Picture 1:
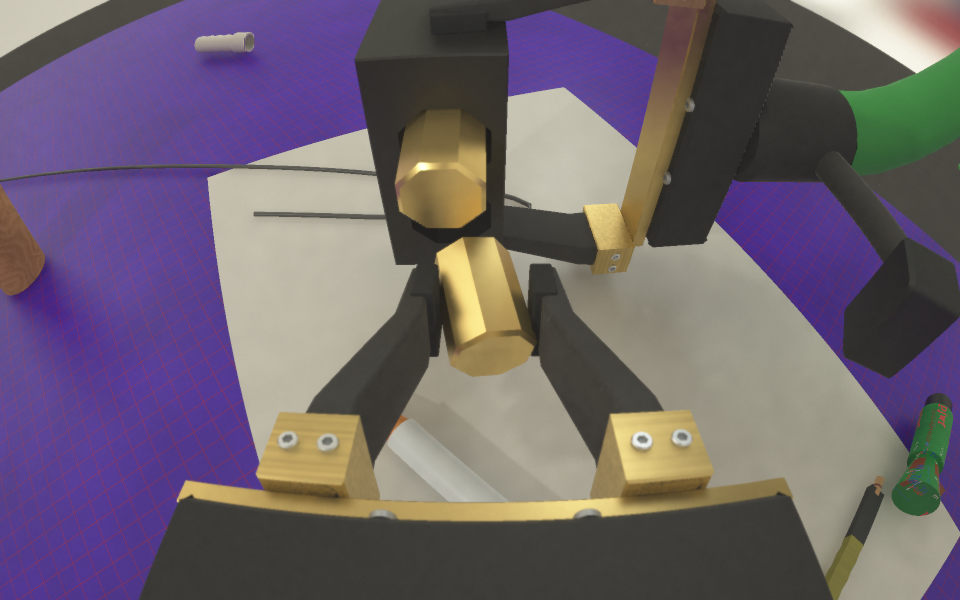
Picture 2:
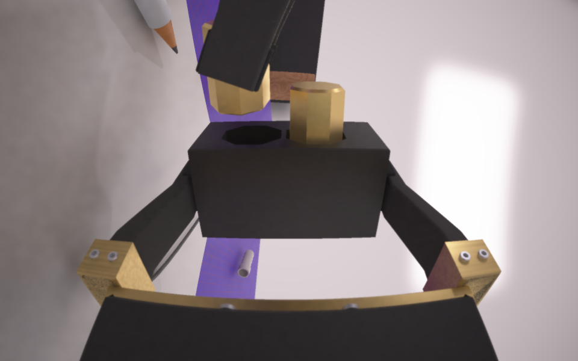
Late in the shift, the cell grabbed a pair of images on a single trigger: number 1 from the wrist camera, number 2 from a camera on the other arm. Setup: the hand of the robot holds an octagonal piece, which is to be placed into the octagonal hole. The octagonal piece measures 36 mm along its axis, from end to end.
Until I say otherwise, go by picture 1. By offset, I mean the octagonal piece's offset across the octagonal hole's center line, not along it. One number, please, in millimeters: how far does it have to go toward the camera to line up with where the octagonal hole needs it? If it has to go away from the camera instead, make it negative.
+3 mm
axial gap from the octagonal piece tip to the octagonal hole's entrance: 1.6 cm
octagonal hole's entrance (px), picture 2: (252, 134)
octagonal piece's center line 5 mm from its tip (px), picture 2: (239, 93)
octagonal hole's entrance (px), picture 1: (450, 216)
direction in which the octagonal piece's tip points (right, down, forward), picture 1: [-0.20, -0.80, 0.57]
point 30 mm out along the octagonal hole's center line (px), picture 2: (249, 70)
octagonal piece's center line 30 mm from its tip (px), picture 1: (489, 338)

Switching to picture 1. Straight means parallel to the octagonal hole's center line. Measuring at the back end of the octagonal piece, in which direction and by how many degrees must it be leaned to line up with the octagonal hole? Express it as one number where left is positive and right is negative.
+12°

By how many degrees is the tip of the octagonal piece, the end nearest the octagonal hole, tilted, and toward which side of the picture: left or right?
12° to the left
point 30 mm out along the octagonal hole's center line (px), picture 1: (446, 287)
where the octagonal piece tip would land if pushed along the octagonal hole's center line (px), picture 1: (470, 223)
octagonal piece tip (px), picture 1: (470, 260)
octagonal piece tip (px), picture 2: (240, 103)
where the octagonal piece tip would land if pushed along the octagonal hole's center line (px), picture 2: (242, 139)

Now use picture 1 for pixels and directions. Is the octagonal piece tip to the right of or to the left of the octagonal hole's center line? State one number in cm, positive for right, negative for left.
0.7

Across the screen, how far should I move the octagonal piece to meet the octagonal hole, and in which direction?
7 mm to the left

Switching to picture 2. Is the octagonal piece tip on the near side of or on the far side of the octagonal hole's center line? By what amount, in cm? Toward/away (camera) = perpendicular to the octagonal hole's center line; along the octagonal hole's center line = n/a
near side, 0.6 cm

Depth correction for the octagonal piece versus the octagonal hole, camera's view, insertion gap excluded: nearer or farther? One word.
farther
